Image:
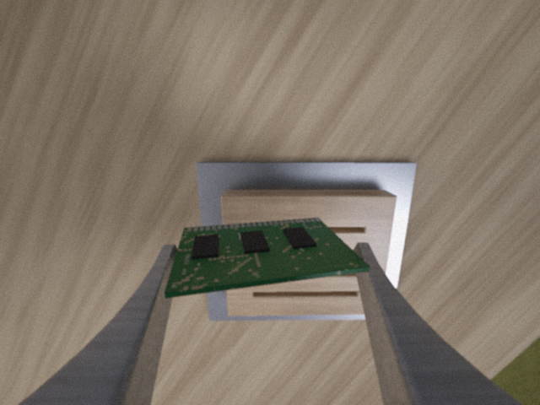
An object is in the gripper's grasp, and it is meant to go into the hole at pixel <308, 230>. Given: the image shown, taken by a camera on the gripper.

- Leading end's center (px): [254, 223]
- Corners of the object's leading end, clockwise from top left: [185, 227], [316, 217], [316, 221], [186, 231]
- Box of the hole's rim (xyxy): [251, 227, 365, 233]
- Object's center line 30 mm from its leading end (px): [271, 269]
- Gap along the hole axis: 15 mm
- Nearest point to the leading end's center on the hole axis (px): [314, 245]
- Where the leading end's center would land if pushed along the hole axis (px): [257, 211]

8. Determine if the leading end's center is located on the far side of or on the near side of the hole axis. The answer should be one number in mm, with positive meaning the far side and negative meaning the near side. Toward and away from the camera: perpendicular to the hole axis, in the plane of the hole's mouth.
-12

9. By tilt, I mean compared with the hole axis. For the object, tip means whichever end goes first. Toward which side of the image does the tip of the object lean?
Left

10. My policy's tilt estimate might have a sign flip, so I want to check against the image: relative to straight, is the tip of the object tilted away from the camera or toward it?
The tip is tilted toward the camera.

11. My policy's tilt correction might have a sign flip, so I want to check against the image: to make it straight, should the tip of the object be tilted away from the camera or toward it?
The tip should be tilted away from the camera.
